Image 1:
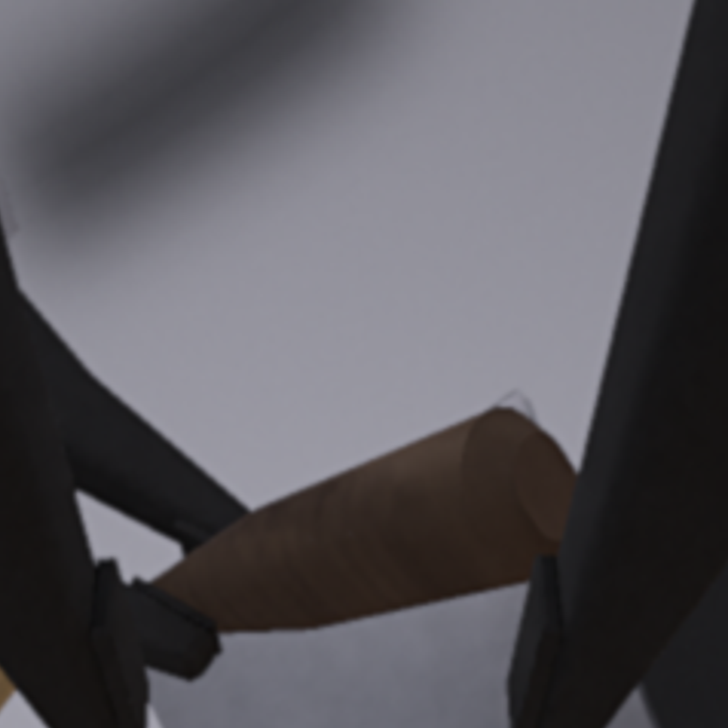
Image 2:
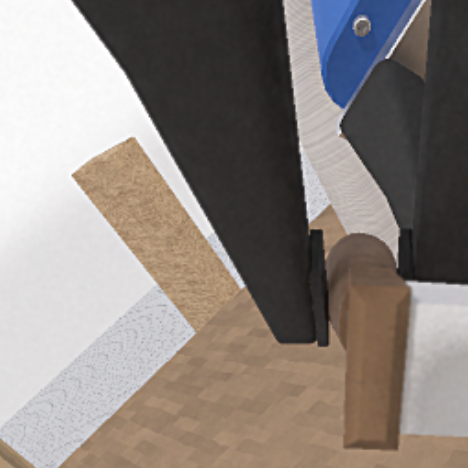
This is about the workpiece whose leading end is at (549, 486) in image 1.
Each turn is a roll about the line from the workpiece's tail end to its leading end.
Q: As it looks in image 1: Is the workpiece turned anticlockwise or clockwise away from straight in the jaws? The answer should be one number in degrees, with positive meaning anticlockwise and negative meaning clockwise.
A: 4
